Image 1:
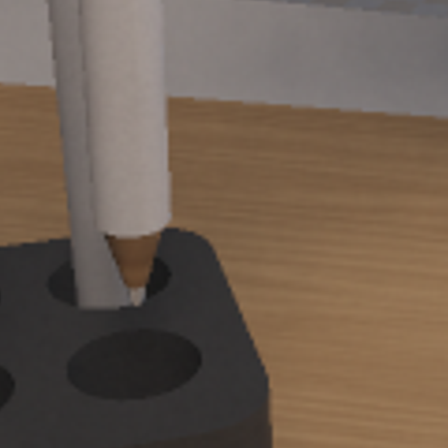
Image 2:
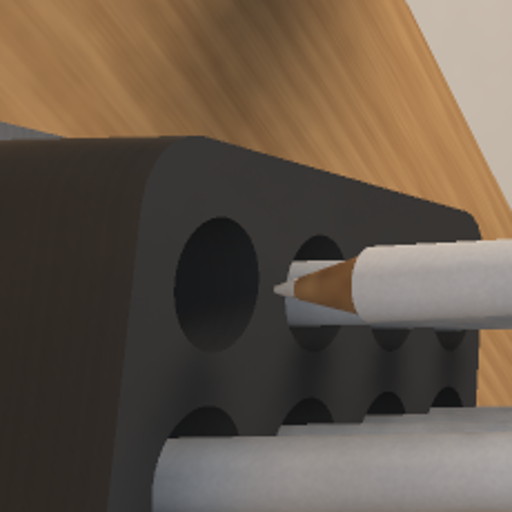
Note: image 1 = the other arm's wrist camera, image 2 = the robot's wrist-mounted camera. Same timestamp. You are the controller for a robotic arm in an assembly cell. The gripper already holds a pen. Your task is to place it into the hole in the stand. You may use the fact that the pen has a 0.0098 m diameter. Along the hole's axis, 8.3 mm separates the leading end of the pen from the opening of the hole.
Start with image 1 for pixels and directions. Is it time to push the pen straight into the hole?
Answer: Yes. It's lined up and straight, so push it straight in.

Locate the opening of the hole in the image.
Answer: (134, 363)

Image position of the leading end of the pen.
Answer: (136, 303)

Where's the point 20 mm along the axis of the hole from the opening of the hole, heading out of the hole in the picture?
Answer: (122, 227)

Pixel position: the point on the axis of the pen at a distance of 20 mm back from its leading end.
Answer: (129, 165)

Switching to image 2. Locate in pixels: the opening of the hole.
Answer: (219, 284)

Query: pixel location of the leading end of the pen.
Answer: (276, 289)

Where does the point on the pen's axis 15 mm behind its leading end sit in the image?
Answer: (390, 283)

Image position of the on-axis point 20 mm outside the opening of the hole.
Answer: (370, 281)

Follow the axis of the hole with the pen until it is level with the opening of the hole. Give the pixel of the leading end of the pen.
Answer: (213, 291)

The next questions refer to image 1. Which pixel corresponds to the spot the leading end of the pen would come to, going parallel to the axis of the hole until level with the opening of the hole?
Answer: (141, 358)
